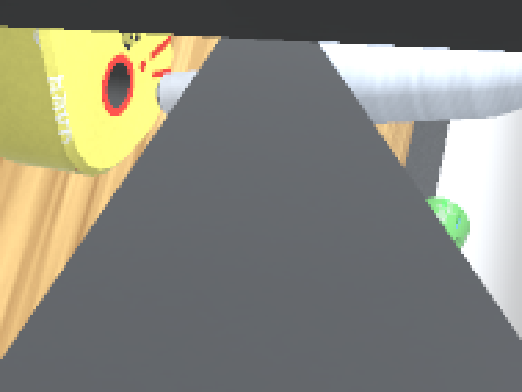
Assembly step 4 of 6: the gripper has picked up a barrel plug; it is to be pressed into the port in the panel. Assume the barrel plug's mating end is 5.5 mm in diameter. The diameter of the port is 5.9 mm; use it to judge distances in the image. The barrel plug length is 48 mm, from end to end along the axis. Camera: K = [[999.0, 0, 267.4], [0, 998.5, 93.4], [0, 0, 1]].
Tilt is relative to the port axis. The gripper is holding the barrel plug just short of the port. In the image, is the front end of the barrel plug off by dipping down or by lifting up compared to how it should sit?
down
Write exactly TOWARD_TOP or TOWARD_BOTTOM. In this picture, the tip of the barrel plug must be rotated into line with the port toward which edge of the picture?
TOWARD_TOP
